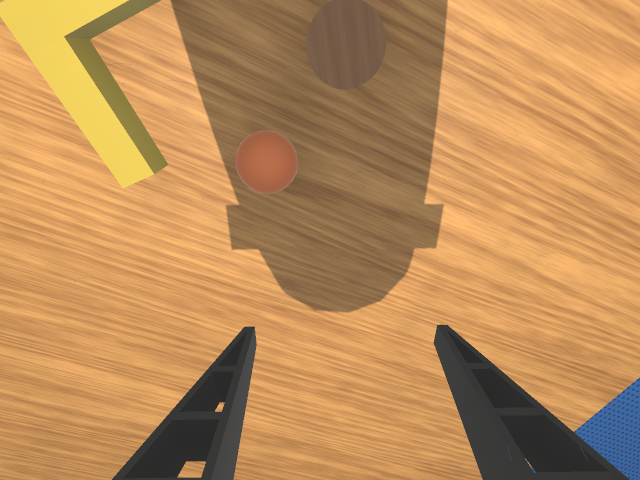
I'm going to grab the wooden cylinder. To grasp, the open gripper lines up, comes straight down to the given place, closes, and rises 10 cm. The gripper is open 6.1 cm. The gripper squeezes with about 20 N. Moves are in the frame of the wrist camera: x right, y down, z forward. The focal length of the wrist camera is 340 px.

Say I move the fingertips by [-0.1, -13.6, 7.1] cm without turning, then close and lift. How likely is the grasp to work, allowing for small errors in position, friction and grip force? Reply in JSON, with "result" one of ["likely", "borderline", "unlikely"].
{"result": "likely"}
